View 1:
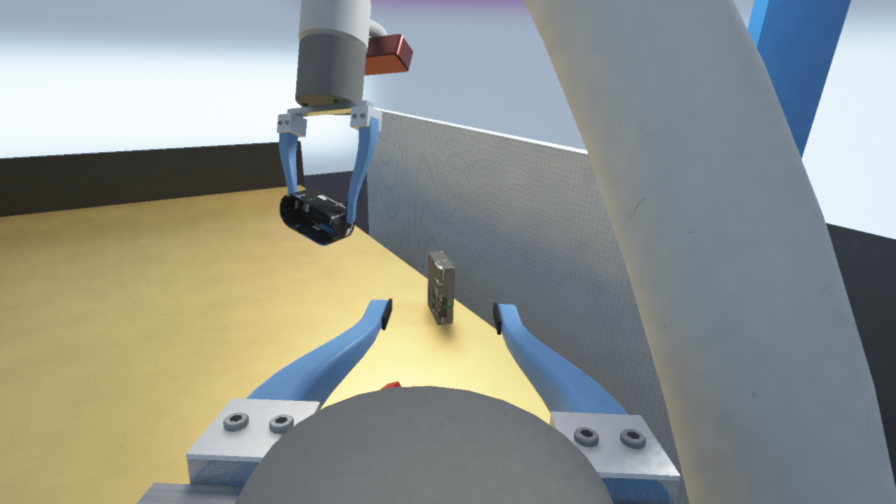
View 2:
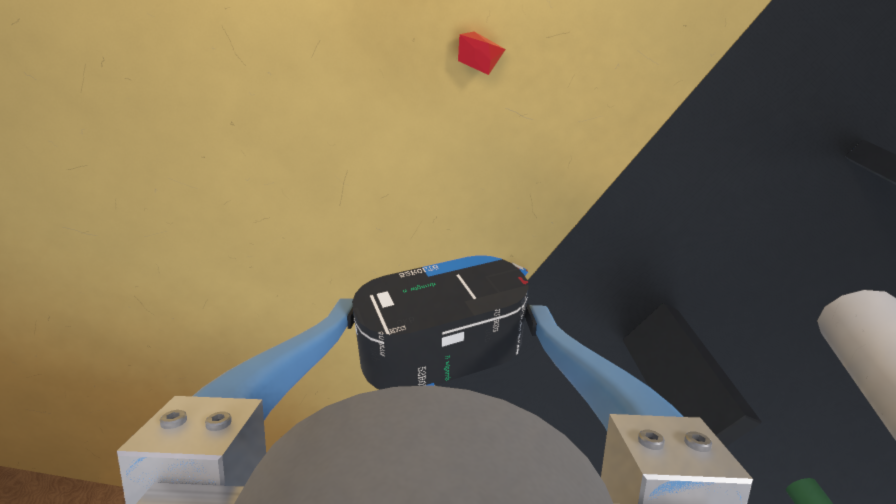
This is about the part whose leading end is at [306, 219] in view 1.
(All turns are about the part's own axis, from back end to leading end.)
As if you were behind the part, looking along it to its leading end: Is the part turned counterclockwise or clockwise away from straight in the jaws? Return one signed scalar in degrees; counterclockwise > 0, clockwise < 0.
24

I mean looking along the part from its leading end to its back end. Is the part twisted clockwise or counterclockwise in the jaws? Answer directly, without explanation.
Clockwise

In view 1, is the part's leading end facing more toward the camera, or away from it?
Toward

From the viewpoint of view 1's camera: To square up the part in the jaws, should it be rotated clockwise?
No
